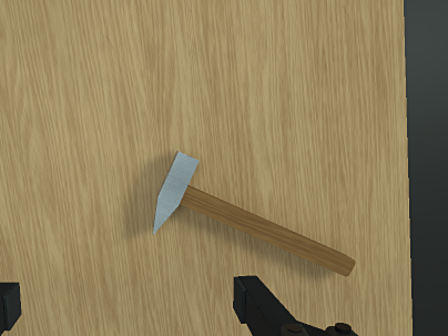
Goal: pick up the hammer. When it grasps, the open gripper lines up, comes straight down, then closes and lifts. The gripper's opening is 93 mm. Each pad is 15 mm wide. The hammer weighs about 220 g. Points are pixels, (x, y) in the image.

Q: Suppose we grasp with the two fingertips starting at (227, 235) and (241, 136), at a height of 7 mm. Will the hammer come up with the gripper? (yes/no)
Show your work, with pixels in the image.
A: Way in: clear.
The fingers overlap it by 8 mm from their tips.
Width at the pads: 18 mm
Once gripped, the pads press on it head-on.
Weight: about 220 g
Center of mass: (185, 192), 47 mm horizontally from the middle of where it's gripped
The pads can hold that.
Answer: yes
